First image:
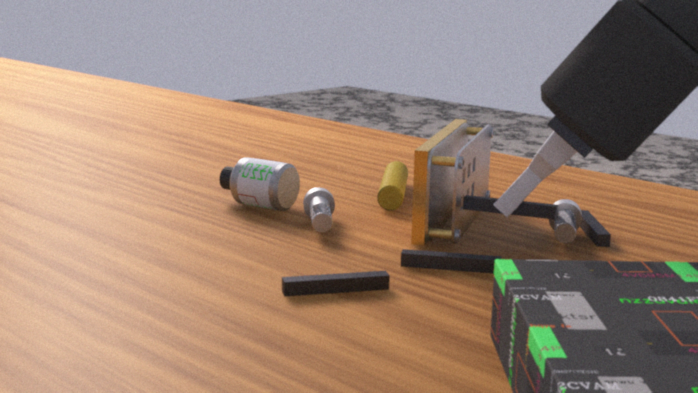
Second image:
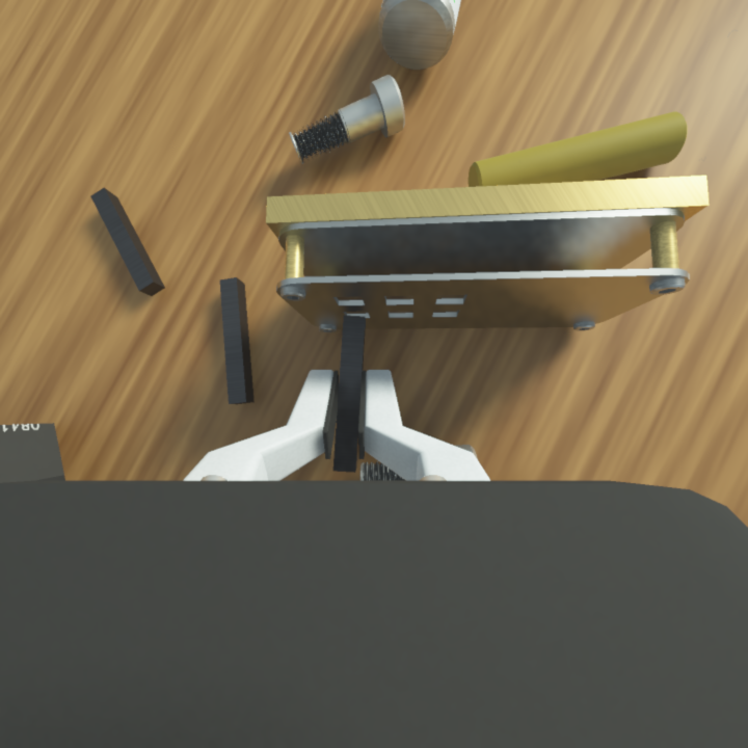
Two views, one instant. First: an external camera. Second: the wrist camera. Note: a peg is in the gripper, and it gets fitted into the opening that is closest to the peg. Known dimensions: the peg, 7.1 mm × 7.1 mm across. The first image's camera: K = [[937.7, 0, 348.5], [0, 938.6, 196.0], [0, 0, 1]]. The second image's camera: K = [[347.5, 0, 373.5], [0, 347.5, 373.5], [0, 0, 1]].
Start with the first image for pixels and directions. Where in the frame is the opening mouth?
(462, 201)

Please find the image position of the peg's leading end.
(464, 202)

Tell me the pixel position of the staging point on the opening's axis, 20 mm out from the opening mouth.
(498, 205)

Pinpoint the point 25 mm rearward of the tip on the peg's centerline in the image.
(509, 207)

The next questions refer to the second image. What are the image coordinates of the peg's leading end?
(355, 318)

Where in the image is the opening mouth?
(356, 314)

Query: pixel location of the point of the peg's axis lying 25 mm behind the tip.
(350, 392)

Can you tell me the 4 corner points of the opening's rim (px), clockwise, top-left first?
(342, 311), (367, 311), (370, 317), (347, 318)

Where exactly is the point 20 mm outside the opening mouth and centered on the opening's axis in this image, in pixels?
(355, 373)

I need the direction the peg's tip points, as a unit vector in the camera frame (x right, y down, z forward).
[0.06, -0.99, 0.10]

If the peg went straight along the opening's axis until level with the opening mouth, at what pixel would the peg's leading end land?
(355, 314)

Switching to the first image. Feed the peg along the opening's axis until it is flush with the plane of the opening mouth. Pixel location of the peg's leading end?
(462, 201)

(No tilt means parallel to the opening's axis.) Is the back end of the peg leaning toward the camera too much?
Yes

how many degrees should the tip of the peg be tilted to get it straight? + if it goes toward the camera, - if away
+2°
